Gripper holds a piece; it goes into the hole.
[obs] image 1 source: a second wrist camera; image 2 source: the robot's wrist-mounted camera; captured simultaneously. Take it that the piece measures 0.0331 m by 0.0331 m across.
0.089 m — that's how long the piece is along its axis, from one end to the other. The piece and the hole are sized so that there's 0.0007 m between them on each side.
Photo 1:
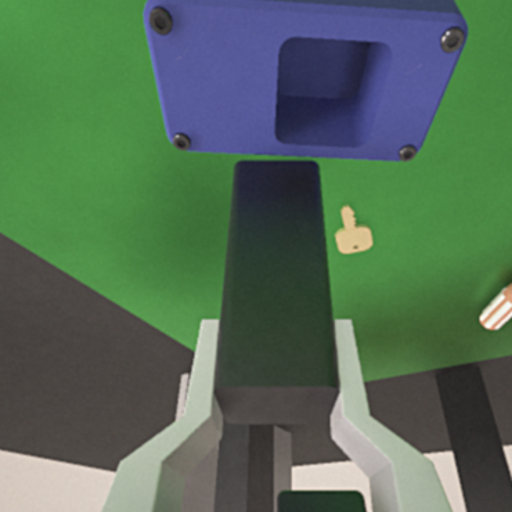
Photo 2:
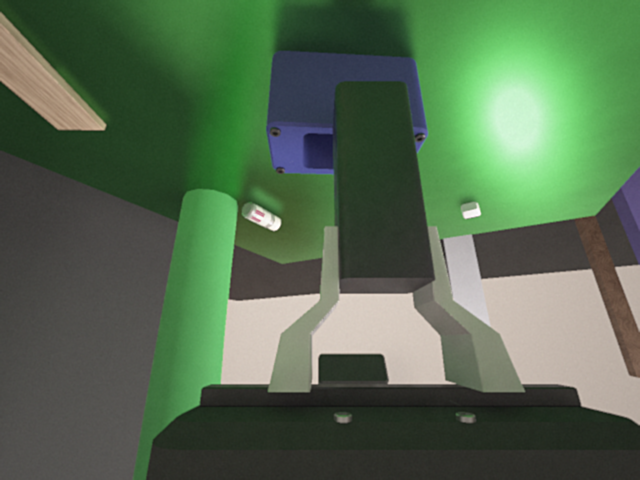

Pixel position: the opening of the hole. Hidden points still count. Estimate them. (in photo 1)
(328, 98)
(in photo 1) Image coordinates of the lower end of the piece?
(276, 195)
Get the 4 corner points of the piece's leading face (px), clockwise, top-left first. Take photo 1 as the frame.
(232, 159), (321, 159), (313, 224), (239, 224)
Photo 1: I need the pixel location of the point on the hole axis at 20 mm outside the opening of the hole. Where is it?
(333, 135)
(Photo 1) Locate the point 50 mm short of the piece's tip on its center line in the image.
(276, 295)
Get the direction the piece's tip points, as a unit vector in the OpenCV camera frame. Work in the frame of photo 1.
[0.00, -0.86, 0.52]
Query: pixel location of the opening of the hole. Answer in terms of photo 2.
(330, 153)
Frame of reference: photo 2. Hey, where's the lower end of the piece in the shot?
(366, 110)
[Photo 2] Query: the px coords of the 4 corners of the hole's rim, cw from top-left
(302, 132), (362, 135), (352, 170), (302, 168)
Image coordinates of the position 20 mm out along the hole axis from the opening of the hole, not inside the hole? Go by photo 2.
(330, 180)
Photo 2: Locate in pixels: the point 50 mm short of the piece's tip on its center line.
(373, 198)
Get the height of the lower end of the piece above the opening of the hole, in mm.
3.0 mm
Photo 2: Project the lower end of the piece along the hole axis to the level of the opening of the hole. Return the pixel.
(366, 105)
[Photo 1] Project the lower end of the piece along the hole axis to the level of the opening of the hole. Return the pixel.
(276, 189)
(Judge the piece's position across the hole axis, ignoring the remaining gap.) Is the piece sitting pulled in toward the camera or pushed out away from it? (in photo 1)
Pushed out away from the camera, 35.6 mm.
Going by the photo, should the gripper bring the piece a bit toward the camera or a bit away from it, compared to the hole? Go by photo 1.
A bit toward the camera, 35.6 mm.
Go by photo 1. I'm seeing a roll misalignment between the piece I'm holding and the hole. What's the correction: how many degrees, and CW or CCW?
3° CW
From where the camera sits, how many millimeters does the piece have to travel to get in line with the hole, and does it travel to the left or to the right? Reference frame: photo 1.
20.6 mm, to the right
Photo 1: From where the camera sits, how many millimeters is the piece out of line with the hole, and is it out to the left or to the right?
20.6 mm, to the left
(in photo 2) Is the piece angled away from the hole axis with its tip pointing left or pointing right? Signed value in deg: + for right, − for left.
0
